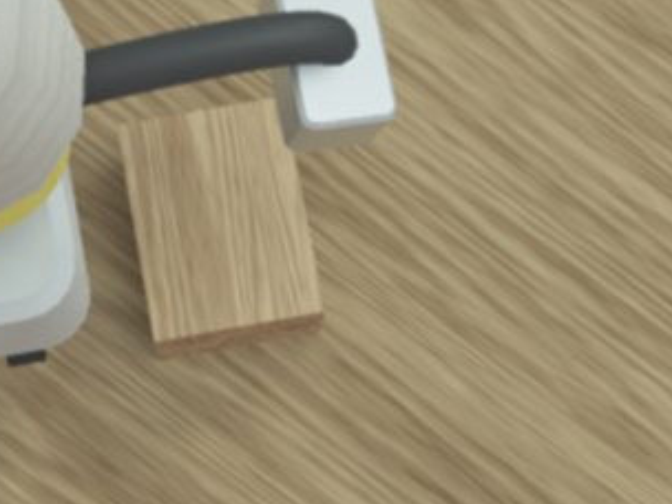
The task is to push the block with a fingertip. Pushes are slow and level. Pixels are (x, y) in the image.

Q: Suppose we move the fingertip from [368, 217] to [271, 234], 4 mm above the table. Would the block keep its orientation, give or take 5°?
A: Yes.
